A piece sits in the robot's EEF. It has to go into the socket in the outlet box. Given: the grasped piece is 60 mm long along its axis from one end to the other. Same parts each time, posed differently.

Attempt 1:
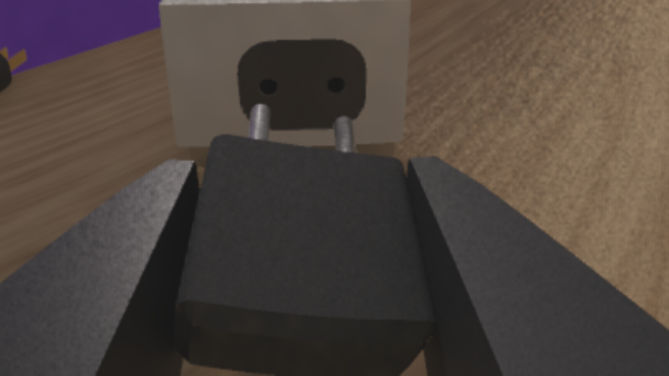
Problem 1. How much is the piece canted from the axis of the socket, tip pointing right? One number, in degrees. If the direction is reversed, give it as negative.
1.0

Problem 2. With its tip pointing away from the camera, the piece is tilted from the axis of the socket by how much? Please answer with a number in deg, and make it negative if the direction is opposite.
-6.8

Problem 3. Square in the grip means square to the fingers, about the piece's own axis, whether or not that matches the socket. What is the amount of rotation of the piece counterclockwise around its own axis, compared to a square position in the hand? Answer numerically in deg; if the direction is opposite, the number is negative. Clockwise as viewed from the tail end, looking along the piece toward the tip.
-12.1

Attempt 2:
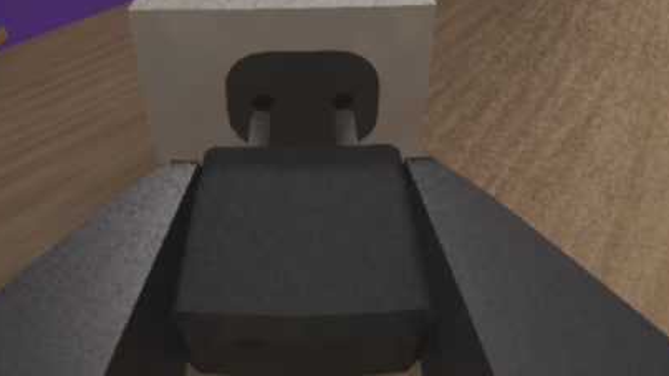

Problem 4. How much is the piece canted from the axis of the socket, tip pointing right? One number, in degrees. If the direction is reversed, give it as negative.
0.0

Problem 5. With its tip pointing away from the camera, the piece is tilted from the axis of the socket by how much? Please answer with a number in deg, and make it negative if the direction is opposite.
0.0

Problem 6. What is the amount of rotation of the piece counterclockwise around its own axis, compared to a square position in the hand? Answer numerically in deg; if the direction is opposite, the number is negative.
0.0

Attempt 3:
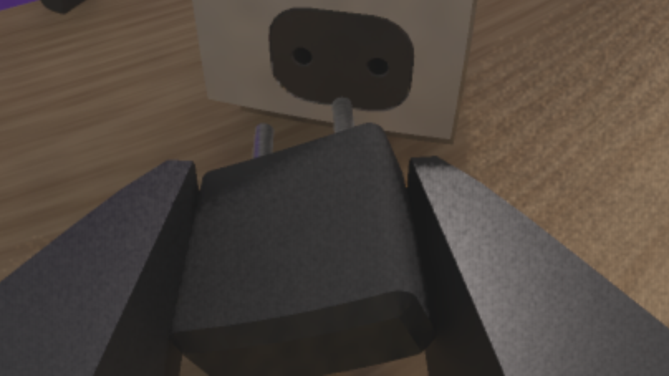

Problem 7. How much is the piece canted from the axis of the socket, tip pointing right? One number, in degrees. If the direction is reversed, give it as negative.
-14.7

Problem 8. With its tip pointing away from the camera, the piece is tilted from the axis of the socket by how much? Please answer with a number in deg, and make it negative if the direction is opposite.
9.8

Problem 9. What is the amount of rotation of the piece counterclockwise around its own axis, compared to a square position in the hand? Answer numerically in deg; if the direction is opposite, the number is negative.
21.7

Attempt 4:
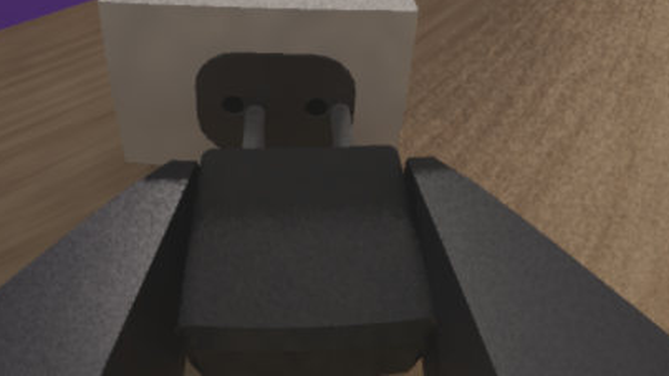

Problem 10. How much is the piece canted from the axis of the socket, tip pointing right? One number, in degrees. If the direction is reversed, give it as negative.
-2.3

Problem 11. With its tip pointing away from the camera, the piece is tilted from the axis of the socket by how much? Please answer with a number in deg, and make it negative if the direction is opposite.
-4.2

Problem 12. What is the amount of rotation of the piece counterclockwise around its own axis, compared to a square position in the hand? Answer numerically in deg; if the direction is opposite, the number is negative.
-1.4

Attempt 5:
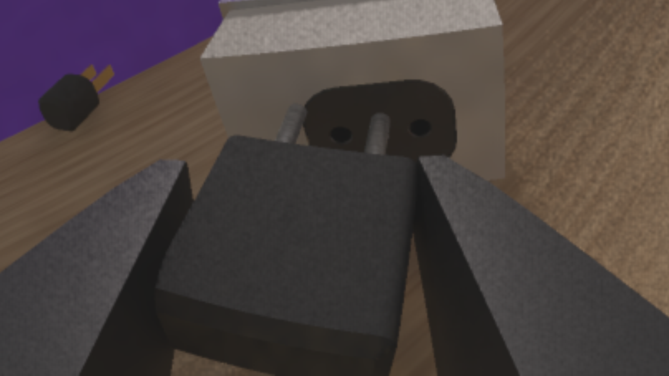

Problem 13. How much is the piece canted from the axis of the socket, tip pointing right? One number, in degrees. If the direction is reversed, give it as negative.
4.0

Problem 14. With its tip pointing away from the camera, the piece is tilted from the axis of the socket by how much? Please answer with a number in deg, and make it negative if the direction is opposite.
-1.1

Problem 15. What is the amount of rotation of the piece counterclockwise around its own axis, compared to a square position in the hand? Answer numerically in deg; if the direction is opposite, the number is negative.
0.3

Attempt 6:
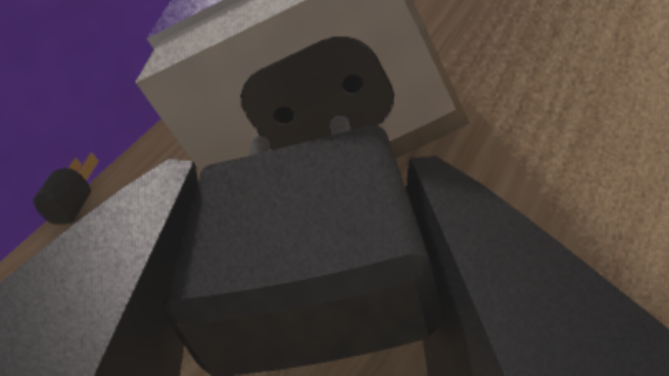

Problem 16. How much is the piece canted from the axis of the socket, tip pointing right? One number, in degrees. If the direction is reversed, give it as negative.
-0.8

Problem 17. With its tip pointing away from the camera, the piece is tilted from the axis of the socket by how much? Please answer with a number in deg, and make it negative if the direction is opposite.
5.5

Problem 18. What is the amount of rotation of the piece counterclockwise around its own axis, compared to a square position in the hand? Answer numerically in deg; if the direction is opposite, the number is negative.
14.9

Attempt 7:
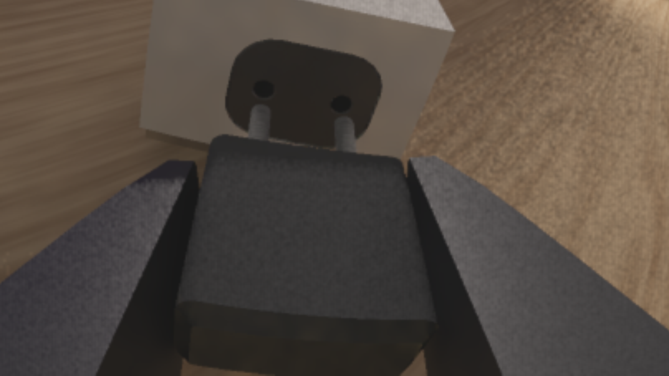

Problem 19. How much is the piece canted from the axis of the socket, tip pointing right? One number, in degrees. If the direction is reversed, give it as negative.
0.0

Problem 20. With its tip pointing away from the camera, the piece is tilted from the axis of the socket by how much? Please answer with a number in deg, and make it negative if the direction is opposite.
0.0

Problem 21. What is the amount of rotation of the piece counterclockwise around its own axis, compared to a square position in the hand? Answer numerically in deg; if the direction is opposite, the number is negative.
-11.7

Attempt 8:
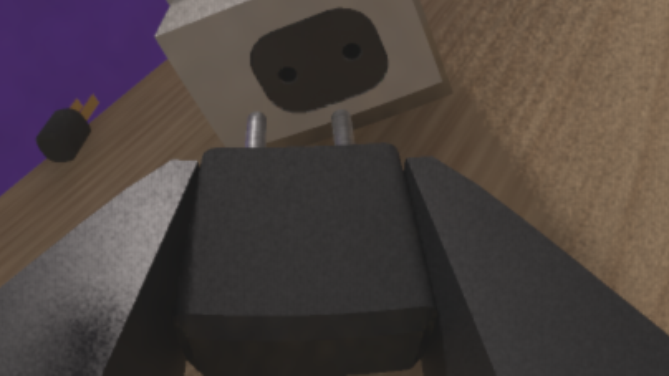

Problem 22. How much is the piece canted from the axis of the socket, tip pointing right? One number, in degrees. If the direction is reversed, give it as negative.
-1.7

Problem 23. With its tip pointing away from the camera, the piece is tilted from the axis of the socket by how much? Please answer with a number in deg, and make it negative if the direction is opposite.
0.7

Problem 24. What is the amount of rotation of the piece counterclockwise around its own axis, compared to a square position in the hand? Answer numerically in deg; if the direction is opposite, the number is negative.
0.0
